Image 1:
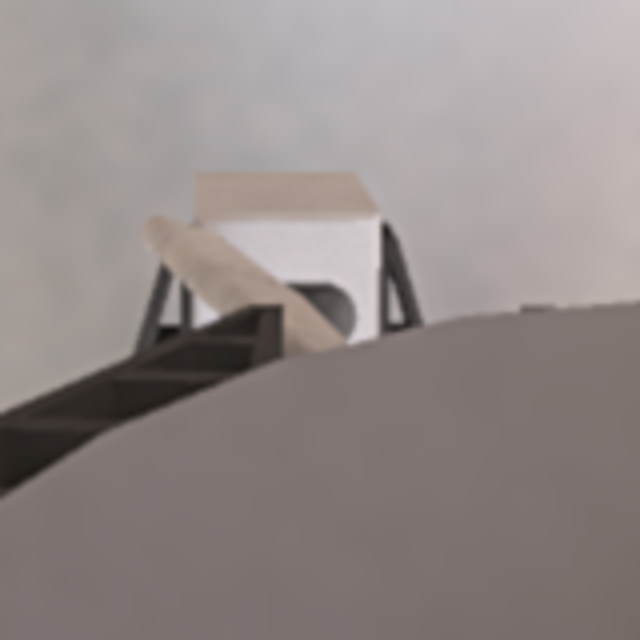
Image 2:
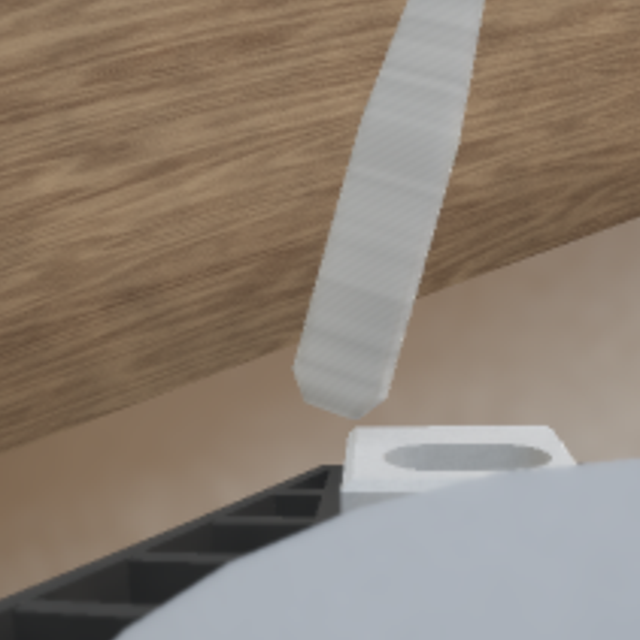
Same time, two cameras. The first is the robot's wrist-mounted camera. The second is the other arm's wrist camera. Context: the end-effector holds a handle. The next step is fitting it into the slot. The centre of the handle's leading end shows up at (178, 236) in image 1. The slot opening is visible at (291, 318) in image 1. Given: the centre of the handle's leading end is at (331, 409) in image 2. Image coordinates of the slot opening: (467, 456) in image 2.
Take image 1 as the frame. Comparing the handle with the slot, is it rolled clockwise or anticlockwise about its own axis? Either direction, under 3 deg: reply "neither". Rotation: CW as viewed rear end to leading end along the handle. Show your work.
Across its leading end, its midline runs from (175, 245) to (181, 226)
Matched to the slot, that would run from (178, 246) to (178, 226)
So it's rolled about 21° clockwise
Answer: clockwise
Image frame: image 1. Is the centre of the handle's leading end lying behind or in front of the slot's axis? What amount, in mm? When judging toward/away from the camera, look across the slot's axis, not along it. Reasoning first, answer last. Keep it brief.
Image 1: leading end at (178, 236), slot at (291, 318)
Image 2: leading end at (331, 409), slot at (467, 456)
Let g be the gap along the axis, d the offset away from image 1's camera, and s the offset to the right in image 1
s ≈ -17.0 mm
In image 1 it looks -17.1 mm out along the axis: 0.3 g + 0.95 d + 0.12 s = -17.1
In image 2 it looks 6.4 mm out along the axis: 0.96 g - 0.27 d + 0.05 s = 6.4
Solving: g = 2.8 mm, d = -16.7 mm
Answer: in front, 16.7 mm
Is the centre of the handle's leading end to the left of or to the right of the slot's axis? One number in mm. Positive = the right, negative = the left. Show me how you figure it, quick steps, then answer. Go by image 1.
Leading end at (178, 236), slot at (291, 318)
Gap along the axis ≈ 3.0 mm
Pushed straight in, it lands at (178, 231)
Its miss has a component of 102.5 px to the left
Scale that way ≈ 6.04 px/mm
Offset = 102.5 / 6.04 = 17.0 mm
Answer: -17.0
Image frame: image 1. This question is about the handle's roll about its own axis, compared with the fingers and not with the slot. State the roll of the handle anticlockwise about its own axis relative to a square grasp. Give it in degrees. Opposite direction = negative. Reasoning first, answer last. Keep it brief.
Across its leading end, its midline runs from (175, 245) to (181, 226)
Square in the fingers, that would run from (178, 246) to (178, 226)
So it's rolled about 20° clockwise
Answer: -20
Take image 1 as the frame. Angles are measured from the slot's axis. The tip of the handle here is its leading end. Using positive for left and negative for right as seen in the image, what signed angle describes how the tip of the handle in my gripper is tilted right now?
16°
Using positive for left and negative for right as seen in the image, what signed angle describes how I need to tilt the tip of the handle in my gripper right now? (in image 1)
-16°
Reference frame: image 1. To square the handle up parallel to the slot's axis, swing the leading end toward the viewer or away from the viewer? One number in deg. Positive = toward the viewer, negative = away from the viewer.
-1
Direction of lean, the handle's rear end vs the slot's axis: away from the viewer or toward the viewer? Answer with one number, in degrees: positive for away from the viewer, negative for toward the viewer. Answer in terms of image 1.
1
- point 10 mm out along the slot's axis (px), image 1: (295, 337)
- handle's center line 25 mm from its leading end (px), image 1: (222, 274)
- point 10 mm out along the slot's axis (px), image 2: (469, 382)
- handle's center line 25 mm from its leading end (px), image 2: (377, 244)
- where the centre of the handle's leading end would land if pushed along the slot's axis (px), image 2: (331, 429)
